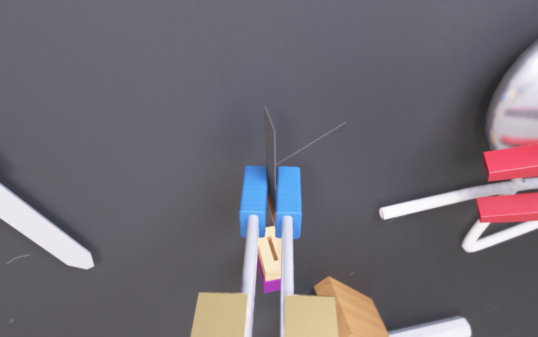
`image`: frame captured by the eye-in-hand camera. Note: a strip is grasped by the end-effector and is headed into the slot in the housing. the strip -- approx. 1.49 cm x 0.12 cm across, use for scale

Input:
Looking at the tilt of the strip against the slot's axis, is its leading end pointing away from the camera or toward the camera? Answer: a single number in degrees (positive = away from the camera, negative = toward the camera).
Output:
3

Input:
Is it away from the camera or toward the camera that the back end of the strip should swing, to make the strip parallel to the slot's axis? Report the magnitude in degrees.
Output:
3° away

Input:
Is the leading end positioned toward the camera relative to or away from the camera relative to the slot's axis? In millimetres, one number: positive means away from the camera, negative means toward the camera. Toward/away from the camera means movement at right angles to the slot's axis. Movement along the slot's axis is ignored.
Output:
-6

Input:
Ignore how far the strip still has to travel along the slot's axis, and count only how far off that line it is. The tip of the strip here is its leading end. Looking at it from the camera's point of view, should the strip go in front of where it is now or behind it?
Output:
behind

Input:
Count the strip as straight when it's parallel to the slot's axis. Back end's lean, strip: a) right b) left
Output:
b

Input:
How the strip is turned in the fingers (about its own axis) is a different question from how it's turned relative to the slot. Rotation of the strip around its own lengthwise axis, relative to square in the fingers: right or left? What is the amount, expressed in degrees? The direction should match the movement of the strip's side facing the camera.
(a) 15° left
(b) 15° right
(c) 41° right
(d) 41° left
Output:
b

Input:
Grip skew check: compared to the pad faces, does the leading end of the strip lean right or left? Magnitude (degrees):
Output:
1° right

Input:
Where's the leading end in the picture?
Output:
(272, 215)

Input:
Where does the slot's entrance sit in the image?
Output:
(272, 247)

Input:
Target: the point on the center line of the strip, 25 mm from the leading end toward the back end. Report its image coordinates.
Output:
(270, 173)

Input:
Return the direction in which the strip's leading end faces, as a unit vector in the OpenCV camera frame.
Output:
[0.03, 0.72, 0.69]

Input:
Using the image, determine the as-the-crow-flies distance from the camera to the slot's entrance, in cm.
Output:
20.3 cm

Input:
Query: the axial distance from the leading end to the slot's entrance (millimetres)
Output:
30

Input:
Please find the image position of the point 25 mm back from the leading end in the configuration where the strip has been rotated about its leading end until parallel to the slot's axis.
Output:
(272, 171)

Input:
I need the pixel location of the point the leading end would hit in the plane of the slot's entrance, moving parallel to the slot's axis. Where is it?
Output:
(271, 257)
